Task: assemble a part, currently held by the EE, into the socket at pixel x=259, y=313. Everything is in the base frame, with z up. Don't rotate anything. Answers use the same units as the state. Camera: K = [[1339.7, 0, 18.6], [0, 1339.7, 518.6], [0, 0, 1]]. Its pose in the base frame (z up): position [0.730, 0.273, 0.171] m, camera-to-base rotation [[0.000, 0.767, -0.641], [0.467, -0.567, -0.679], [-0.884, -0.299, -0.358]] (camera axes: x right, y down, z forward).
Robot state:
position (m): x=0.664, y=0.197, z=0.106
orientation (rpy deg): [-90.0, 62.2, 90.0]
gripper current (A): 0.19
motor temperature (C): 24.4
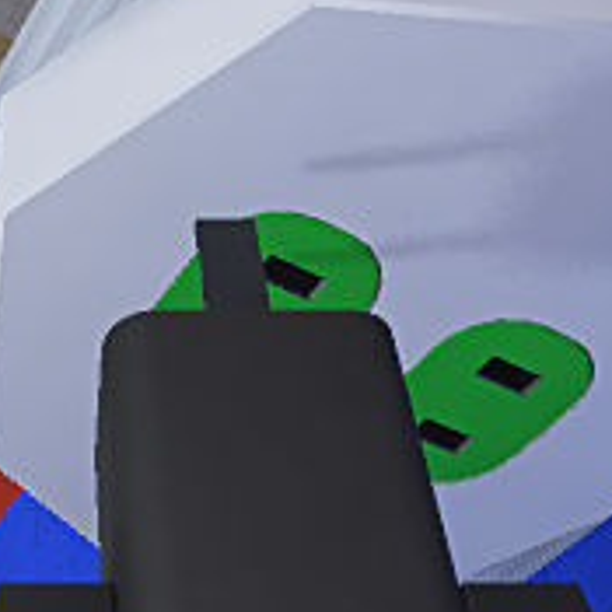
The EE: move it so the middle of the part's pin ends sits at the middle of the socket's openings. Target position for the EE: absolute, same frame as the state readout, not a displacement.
x=0.657, y=0.189, z=0.094
